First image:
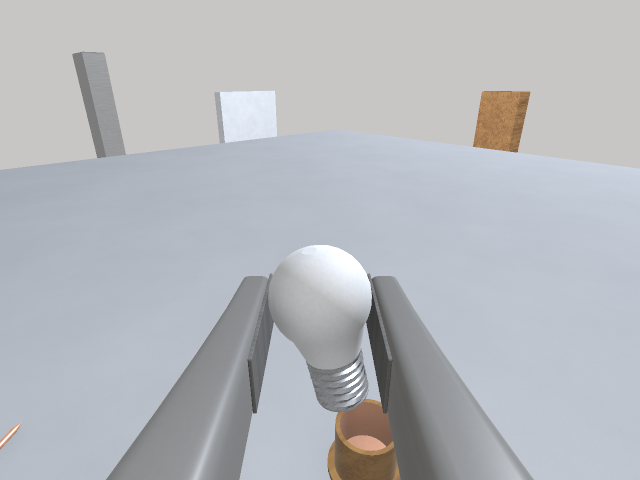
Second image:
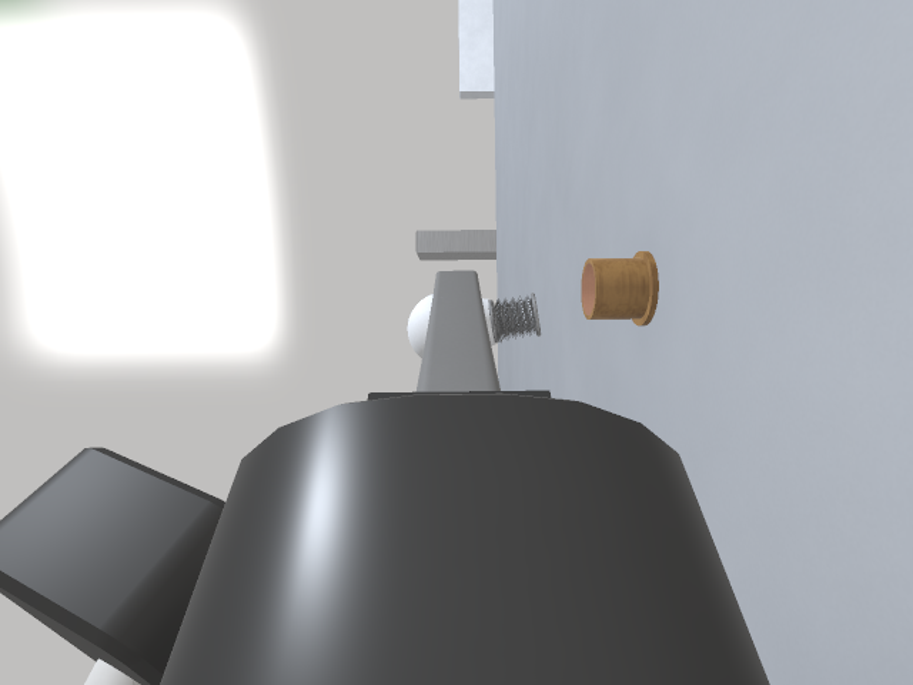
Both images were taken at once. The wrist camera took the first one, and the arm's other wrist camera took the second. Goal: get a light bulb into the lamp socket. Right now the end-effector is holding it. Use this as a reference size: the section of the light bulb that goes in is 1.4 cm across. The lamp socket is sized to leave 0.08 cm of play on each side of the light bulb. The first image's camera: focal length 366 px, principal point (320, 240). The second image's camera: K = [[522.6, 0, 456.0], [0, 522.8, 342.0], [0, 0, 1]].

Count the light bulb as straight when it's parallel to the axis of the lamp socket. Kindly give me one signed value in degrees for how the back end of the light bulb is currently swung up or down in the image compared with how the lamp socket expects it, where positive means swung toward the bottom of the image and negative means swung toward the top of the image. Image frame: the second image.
+9°

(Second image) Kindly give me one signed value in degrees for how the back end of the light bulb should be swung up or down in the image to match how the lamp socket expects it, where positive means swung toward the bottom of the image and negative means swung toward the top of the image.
-9°

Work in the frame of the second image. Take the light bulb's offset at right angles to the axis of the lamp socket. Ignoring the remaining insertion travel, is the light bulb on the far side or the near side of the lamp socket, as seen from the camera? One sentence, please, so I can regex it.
It is on the far side.

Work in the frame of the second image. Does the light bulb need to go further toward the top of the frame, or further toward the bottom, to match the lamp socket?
Further toward the top

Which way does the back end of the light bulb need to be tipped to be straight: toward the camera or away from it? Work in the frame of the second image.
The back end needs to be tipped toward the camera.

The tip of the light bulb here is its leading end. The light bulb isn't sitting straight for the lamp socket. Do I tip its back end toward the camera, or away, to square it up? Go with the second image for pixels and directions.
Toward
